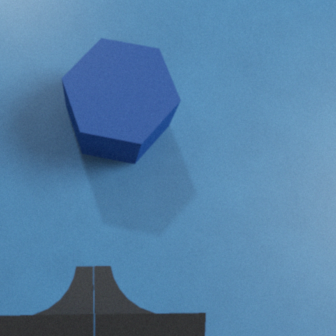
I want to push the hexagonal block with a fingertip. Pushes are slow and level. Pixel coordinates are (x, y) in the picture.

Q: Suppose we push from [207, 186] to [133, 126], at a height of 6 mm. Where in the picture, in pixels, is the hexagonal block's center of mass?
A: [118, 103]

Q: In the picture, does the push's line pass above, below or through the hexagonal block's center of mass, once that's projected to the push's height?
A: Through it

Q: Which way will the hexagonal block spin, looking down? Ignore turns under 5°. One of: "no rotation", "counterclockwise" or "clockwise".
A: no rotation
